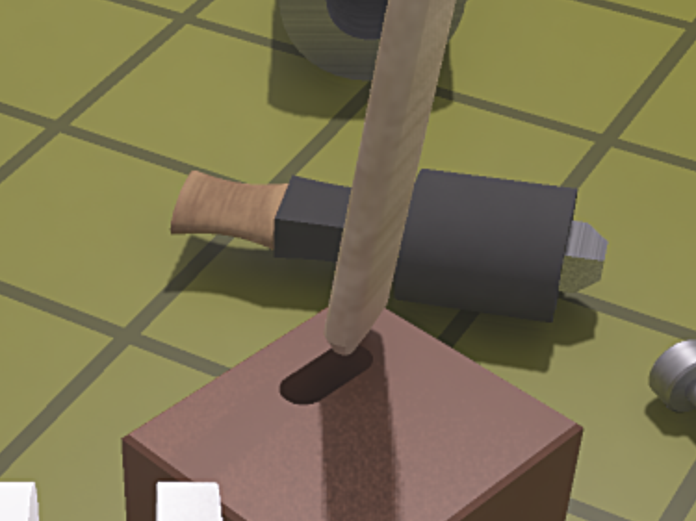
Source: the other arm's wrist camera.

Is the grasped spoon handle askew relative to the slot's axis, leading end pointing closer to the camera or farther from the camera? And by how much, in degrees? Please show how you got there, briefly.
If it were straight, the grasped spoon handle would be seen about 51° from end-on
It's seen about 50° from end-on
Its tail end leans 51 - 50 = 1° closer to the camera, so its leading end points farther from the camera
Final answer: 1° farther
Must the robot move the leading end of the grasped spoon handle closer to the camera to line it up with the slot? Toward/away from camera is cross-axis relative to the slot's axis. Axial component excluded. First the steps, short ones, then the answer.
Leading end at (351, 337), slot at (326, 373)
Gap along the axis ≈ 1.6 mm
Pushed straight in, it lands at (351, 345)
Its miss has a component of 29.2 px farther from the camera
Scale that way ≈ 4.35 px/mm
Offset = 29.2 / 4.35 = 6.7 mm
Final answer: Yes
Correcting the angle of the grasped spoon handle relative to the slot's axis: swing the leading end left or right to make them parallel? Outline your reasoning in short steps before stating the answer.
Leading end at (351, 337)
50 mm back along its center line: (414, 40)
If it were straight, that would be at (370, 34)
The difference has a component of 43.6 px right
At about 7.87 px/mm, that's 43.6 / 7.87 = 5.5 mm
Its tail end leans asin(5.5 / 50) = 6° that way, so its leading end points left
Final answer: Right
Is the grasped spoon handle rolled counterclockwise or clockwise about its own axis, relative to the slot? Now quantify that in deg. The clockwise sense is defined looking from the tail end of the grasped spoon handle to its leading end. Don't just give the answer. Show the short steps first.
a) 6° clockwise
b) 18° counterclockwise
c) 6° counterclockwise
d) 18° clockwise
Across its leading end, its midline runs from (342, 333) to (361, 341)
Matched to the slot, that would run from (343, 331) to (359, 342)
So it's rolled about 18° counterclockwise
Final answer: b
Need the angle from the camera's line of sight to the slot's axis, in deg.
49
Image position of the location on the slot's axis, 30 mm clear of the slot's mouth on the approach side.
(334, 204)
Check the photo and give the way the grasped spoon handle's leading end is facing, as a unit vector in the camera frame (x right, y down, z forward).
[-0.06, 0.67, 0.74]
